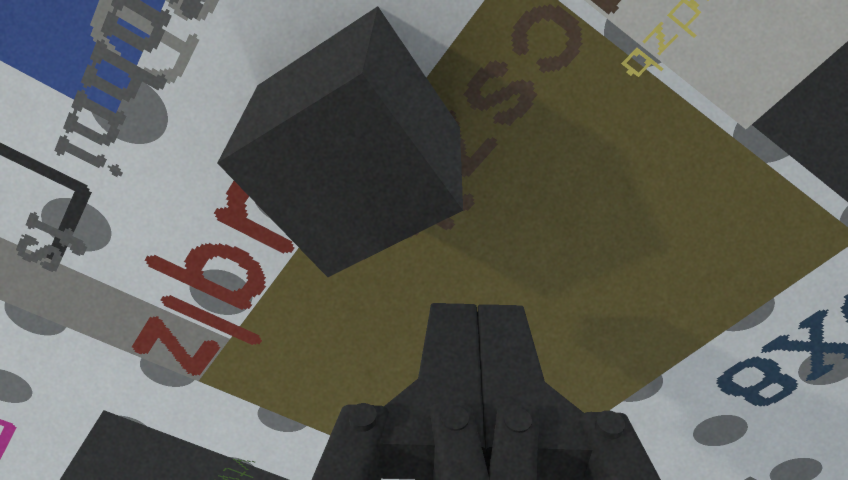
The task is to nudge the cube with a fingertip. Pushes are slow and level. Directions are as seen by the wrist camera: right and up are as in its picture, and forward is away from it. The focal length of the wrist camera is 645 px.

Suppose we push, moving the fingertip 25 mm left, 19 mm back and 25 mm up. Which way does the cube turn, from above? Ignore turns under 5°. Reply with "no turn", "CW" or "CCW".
CW

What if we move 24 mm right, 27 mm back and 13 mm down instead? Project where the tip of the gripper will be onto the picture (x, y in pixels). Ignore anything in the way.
[635, 424]

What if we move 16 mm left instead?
[400, 322]
